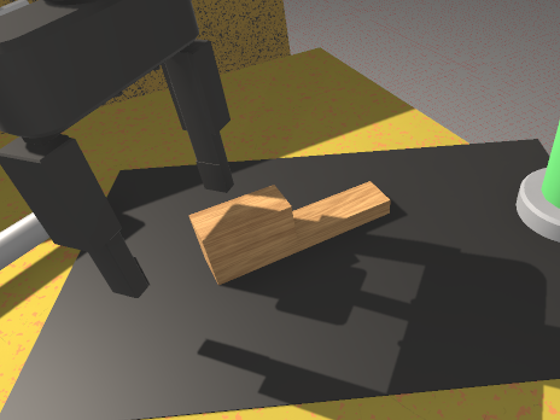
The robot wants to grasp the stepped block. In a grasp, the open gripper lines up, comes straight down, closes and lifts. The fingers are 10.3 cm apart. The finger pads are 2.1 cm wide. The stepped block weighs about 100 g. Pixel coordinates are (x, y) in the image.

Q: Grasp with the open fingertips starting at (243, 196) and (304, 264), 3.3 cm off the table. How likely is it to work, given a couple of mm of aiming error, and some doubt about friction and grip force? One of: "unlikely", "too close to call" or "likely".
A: likely
